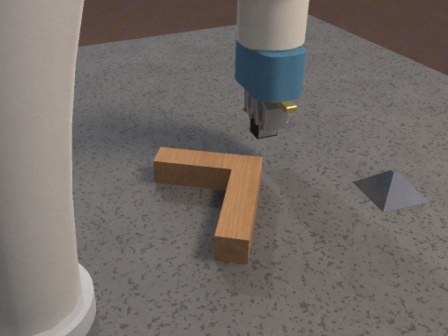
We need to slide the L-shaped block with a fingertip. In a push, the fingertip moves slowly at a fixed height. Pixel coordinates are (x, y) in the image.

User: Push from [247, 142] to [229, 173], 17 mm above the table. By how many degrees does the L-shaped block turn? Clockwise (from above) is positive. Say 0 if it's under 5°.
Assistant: 0
